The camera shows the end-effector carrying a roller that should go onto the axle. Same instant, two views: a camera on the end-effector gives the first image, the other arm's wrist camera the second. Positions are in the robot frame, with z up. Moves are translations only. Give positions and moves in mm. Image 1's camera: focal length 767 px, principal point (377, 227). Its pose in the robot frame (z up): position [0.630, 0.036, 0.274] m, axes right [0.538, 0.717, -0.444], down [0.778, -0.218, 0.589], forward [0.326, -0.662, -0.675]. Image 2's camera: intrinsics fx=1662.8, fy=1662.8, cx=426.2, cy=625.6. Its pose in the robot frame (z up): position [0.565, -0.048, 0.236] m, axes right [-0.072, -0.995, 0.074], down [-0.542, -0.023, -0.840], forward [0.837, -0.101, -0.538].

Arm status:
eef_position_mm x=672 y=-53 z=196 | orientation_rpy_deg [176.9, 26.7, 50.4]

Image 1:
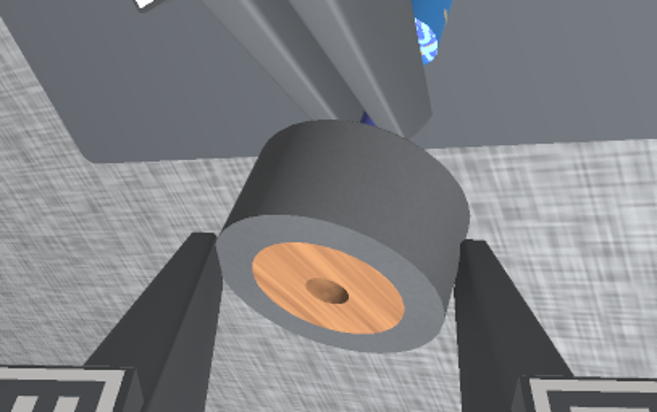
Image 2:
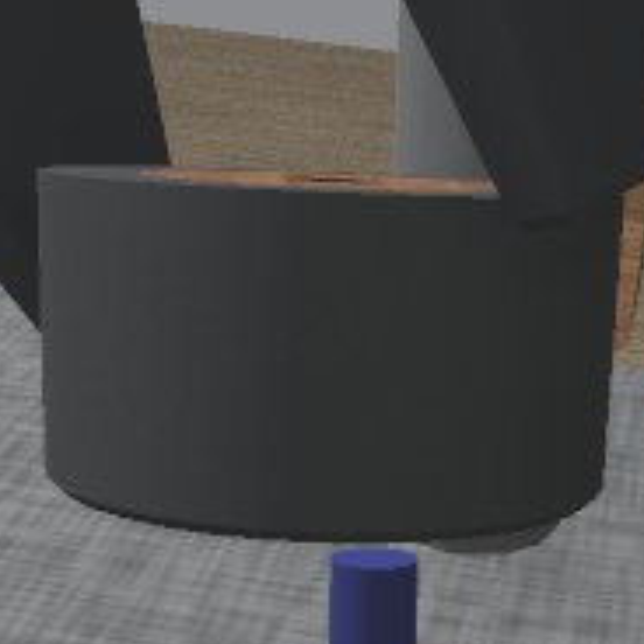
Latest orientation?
[176.9, 26.7, 50.4]
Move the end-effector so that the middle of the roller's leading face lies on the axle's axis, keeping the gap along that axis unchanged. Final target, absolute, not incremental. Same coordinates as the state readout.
x=672 y=-56 z=196
